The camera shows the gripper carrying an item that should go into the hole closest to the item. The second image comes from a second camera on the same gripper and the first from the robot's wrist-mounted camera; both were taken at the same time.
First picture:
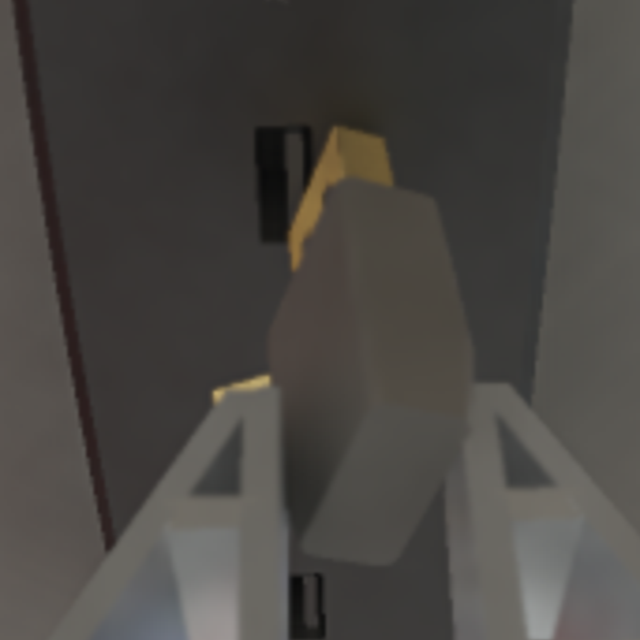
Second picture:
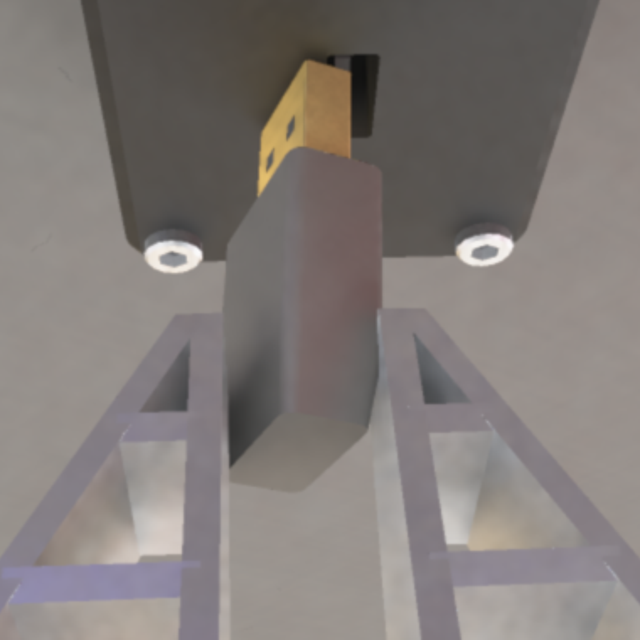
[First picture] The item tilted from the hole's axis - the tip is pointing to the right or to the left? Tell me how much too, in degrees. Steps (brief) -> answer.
Tip at (335, 187)
30 mm back along its center line: (373, 430)
If it were straight, that would be at (344, 430)
The difference has a component of 28.8 px to the right
At about 14.48 px/mm, that's 28.8 / 14.48 = 2.0 mm
Its tail end leans asin(2.0 / 30) = 4° that way, so its tip points to the left
Answer: left, 4 degrees
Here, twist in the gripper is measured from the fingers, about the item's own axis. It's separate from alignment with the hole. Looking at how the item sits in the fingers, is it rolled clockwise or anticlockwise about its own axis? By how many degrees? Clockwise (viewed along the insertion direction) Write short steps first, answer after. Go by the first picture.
Across its tip, its midline runs from (310, 180) to (359, 193)
Square in the fingers, that would run from (309, 188) to (361, 185)
So it's rolled about 21° clockwise
Answer: clockwise, 21 degrees
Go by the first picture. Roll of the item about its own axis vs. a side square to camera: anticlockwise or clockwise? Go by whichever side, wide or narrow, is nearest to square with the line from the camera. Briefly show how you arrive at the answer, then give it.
Across its tip, its midline runs from (310, 180) to (359, 193)
Square to the camera, that would run from (309, 191) to (361, 183)
So it's rolled about 27° clockwise
Answer: clockwise
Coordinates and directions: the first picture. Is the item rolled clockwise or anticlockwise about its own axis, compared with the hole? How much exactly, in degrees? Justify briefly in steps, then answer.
Across its tip, its midline runs from (310, 180) to (359, 193)
Matched to the hole, that would run from (309, 188) to (361, 185)
So it's rolled about 21° clockwise
Answer: clockwise, 21 degrees
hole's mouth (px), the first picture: (284, 186)
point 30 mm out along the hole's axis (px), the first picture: (282, 429)
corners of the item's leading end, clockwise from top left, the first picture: (334, 124), (384, 137), (335, 246), (287, 234)
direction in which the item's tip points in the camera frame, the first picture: [-0.12, -0.63, 0.77]
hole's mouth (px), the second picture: (350, 98)
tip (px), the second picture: (304, 102)
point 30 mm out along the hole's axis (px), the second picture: (372, 383)
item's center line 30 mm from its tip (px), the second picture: (294, 389)
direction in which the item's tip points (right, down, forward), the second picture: [0.02, -0.84, 0.55]
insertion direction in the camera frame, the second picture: [-0.05, -0.84, 0.54]
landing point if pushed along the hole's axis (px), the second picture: (304, 99)
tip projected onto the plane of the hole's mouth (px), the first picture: (335, 184)
